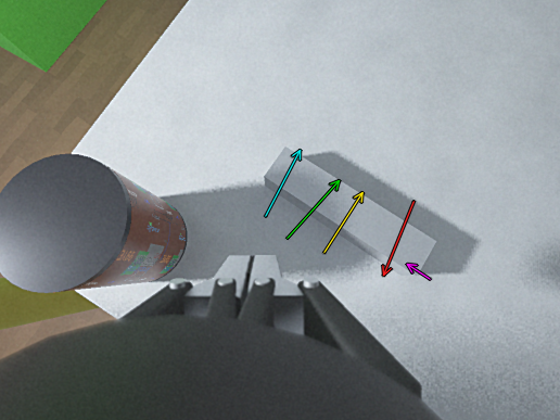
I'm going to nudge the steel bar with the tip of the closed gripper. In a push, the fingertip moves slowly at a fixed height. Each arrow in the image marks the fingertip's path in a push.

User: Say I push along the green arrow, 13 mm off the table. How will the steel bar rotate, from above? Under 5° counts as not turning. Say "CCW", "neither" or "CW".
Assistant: CW
